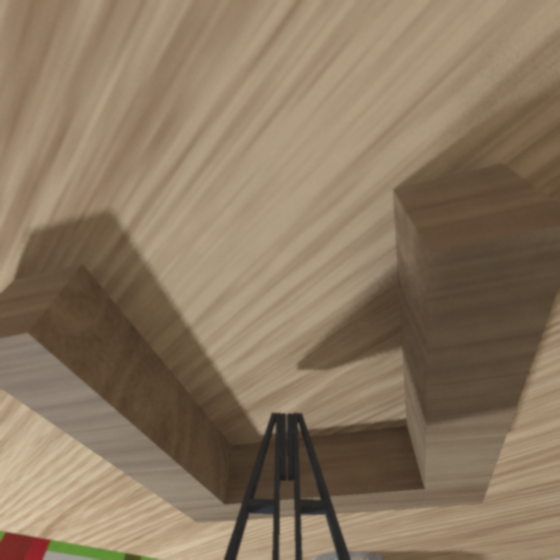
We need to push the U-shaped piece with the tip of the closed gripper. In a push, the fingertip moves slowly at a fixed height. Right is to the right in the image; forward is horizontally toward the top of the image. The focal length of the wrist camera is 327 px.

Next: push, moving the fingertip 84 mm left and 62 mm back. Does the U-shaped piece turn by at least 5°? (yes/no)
yes

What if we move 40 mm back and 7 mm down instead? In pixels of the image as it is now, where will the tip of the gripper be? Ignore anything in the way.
(285, 443)
